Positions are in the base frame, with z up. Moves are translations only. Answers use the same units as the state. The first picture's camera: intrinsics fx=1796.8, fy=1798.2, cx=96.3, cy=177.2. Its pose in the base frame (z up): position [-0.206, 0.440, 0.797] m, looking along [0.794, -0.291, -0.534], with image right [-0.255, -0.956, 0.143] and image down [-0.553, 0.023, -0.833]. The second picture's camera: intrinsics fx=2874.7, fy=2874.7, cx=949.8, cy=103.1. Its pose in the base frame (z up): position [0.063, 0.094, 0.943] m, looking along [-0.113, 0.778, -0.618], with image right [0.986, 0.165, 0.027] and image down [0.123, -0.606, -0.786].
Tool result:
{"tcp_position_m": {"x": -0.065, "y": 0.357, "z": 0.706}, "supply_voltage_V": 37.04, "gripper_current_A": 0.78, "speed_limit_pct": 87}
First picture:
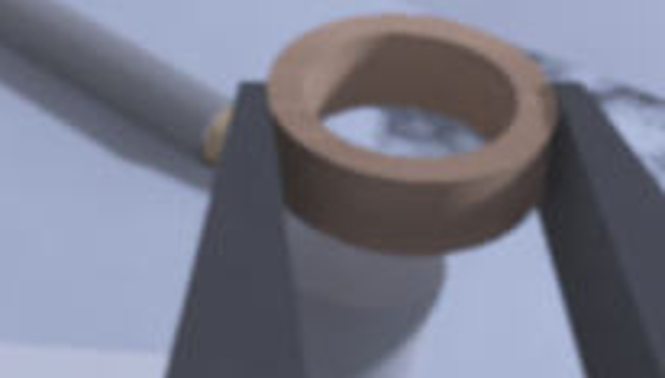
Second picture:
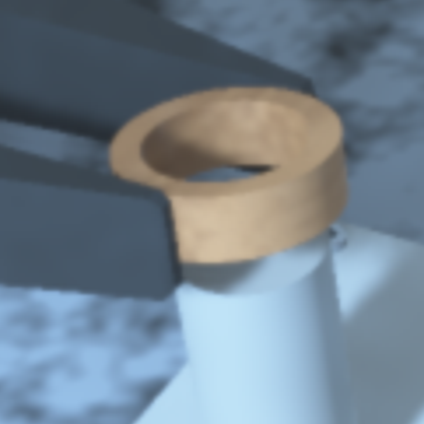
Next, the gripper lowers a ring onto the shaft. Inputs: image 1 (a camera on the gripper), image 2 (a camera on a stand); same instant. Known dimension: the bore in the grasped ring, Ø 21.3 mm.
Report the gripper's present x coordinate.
-0.065 m

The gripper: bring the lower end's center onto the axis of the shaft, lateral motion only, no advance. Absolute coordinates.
{"x": -0.066, "y": 0.361, "z": 0.706}
